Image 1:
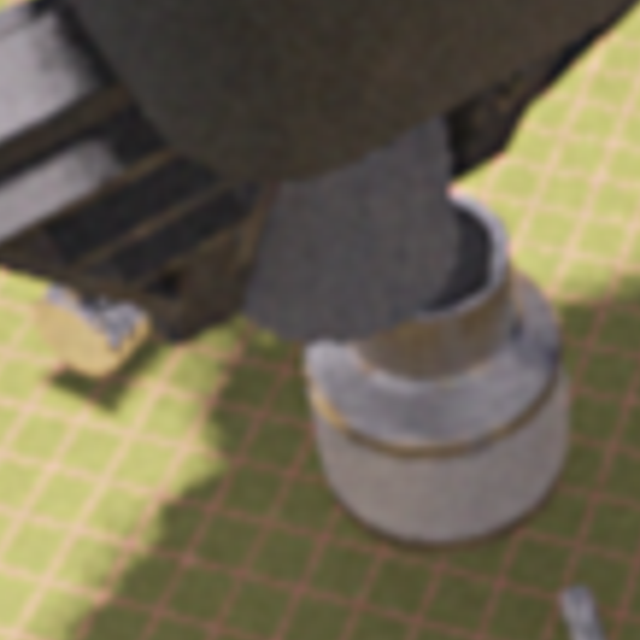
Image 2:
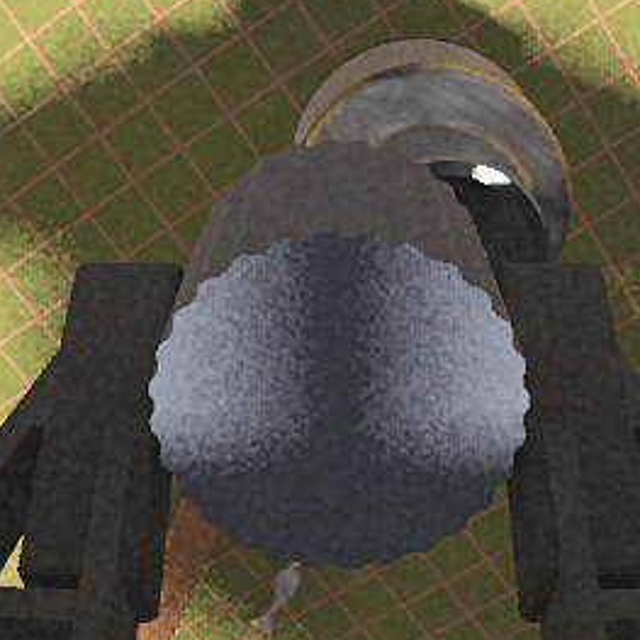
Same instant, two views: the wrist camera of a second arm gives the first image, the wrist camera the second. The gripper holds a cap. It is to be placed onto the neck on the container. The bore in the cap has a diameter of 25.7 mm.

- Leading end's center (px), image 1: x=339, y=252
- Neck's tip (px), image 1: x=422, y=249
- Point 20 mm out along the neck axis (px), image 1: x=409, y=144
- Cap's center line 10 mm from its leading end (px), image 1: x=329, y=199
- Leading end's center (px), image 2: x=339, y=281
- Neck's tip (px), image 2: x=446, y=260
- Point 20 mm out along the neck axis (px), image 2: x=467, y=331
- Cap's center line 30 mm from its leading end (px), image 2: x=339, y=412
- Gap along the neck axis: 8 mm
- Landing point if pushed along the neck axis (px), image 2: x=338, y=256
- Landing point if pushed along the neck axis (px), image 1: x=346, y=291
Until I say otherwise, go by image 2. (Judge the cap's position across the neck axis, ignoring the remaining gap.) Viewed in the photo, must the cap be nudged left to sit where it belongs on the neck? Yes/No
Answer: No
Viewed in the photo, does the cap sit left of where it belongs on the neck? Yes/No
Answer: Yes
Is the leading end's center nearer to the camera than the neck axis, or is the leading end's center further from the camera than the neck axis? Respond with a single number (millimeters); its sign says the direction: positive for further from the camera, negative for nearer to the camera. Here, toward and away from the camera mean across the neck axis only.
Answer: -2
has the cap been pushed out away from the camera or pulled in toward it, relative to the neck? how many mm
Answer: pulled in toward the camera, 2 mm
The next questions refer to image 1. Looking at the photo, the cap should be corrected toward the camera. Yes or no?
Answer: No
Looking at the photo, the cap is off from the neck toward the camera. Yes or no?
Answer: Yes
